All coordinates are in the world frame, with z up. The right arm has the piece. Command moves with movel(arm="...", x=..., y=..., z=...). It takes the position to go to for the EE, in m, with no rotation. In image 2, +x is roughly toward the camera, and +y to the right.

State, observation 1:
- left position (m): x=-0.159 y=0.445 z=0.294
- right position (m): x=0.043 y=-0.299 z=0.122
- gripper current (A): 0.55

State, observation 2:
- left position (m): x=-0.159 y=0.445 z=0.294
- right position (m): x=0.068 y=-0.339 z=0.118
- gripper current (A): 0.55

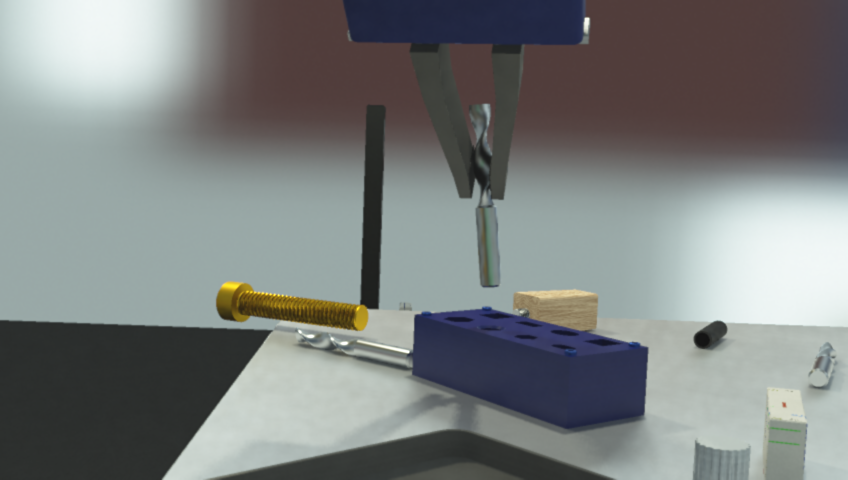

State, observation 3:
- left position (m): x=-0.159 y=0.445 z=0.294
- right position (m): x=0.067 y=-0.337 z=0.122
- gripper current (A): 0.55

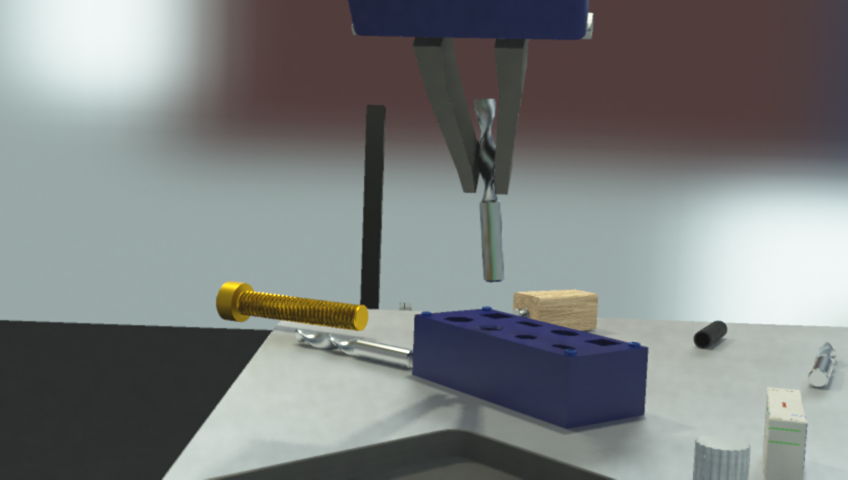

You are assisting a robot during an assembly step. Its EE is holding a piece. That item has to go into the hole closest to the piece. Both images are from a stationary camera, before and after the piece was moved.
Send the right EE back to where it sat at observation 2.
movel(arm="right", x=0.068, y=-0.339, z=0.118)
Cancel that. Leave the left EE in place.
movel(arm="left", x=-0.159, y=0.445, z=0.294)
